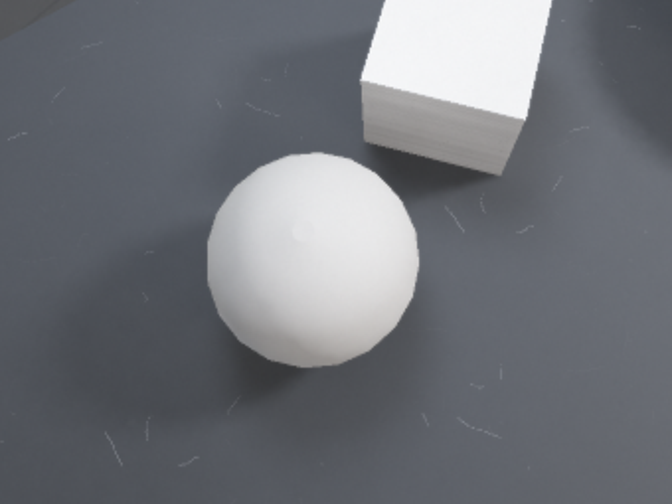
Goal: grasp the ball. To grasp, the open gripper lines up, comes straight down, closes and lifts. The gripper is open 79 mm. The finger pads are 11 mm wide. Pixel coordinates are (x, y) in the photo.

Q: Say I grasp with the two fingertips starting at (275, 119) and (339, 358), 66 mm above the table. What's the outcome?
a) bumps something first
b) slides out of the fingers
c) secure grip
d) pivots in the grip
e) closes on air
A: b
